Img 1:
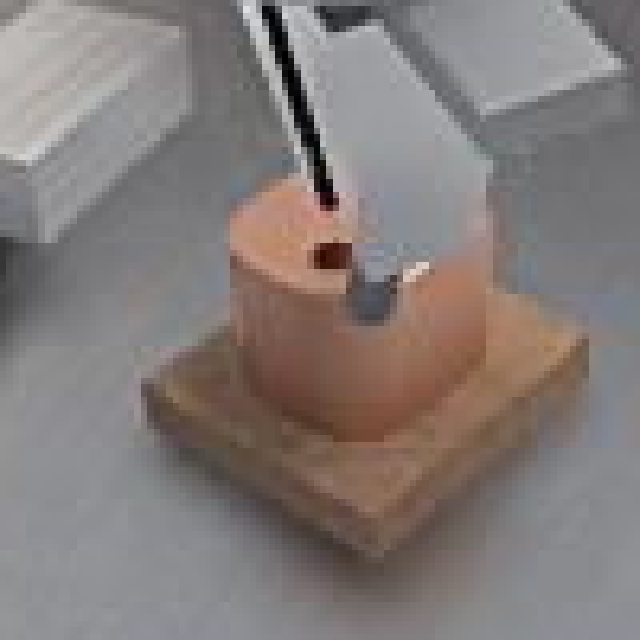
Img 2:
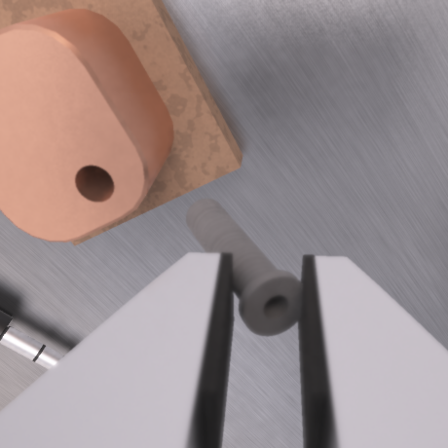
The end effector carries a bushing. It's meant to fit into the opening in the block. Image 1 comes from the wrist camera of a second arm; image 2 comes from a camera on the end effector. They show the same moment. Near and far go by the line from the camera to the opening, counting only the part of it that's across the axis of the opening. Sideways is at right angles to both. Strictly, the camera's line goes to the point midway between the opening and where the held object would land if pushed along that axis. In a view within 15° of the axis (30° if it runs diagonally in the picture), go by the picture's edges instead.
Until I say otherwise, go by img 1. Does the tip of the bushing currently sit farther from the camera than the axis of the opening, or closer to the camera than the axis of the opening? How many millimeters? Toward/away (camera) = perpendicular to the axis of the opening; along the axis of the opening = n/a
closer, 23.3 mm

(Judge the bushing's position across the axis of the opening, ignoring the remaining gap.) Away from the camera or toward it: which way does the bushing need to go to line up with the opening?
away

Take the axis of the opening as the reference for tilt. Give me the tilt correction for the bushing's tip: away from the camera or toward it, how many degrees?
Toward the camera, 24°
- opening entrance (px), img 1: (334, 256)
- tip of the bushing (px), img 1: (369, 302)
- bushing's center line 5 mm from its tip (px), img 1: (372, 286)
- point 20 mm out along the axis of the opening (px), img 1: (326, 150)
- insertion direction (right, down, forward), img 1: [-0.04, 0.80, 0.59]
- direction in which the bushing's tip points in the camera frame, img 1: [-0.22, 0.50, 0.84]
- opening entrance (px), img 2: (94, 184)
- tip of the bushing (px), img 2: (204, 216)
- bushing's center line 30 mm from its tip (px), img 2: (265, 293)
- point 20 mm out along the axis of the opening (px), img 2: (60, 225)
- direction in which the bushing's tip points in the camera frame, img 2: [-0.41, -0.51, 0.76]
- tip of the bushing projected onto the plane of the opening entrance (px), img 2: (209, 200)
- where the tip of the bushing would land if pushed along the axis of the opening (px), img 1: (372, 347)

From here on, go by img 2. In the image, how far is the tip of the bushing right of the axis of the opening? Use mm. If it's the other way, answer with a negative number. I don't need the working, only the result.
21.7

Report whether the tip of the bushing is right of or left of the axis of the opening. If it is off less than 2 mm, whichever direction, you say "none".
right
